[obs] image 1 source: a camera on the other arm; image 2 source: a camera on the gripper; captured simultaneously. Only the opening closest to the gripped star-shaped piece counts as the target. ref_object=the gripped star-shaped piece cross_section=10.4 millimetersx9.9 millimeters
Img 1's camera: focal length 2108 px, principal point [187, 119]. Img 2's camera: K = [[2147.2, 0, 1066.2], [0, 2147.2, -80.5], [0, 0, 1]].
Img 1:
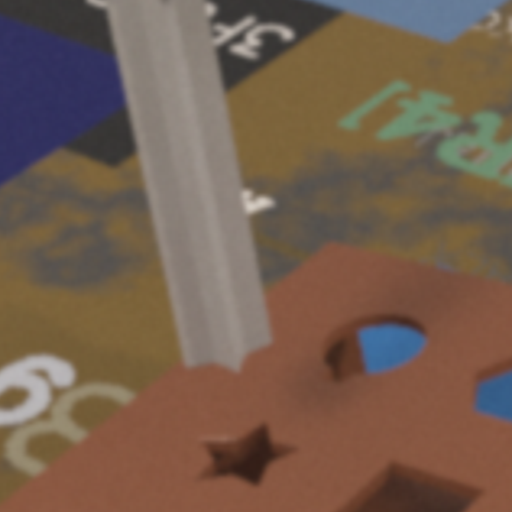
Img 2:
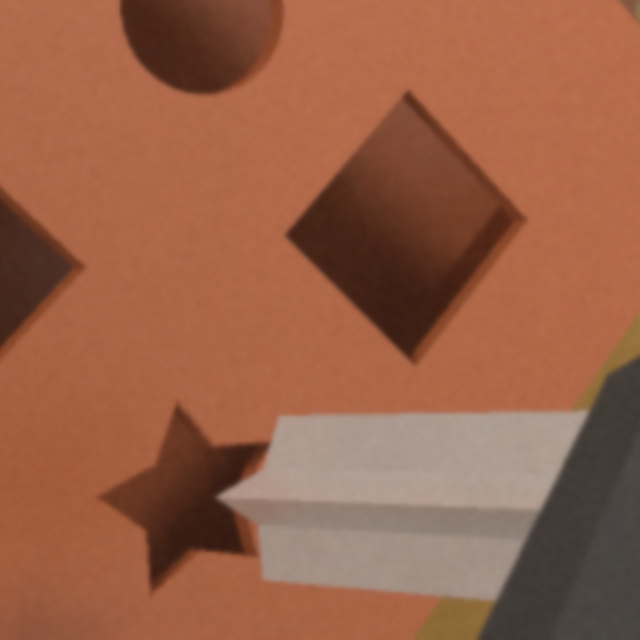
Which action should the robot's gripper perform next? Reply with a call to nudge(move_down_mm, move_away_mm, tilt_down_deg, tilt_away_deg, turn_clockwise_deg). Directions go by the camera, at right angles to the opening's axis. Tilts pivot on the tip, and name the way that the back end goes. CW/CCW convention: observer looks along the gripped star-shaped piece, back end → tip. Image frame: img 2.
nudge(0.7, 1.1, 1, 2, 1)
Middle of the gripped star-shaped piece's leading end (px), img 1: [226, 350]
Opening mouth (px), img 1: [244, 454]
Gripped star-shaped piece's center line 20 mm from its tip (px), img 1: [195, 201]
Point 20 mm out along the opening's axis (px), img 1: [208, 312]
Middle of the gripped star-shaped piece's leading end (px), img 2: [292, 496]
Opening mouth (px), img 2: [193, 498]
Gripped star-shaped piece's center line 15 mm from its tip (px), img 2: [413, 501]
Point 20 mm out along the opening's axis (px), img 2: [345, 512]
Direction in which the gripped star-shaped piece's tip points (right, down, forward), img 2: [-0.73, 0.16, 0.66]
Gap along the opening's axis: 15.1 mm
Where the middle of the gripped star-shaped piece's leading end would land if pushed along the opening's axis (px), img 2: [180, 487]
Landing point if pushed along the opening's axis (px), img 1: [252, 457]
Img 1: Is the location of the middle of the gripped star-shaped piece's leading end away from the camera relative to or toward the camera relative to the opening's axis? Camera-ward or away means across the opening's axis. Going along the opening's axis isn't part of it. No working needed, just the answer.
Toward
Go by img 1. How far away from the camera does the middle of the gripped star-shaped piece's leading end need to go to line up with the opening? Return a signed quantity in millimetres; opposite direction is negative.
1.0
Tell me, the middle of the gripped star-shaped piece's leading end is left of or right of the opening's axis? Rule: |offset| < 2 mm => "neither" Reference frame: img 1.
neither
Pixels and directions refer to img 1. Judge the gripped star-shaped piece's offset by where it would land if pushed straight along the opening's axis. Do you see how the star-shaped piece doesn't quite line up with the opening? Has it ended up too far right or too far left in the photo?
It's ended up too far right.
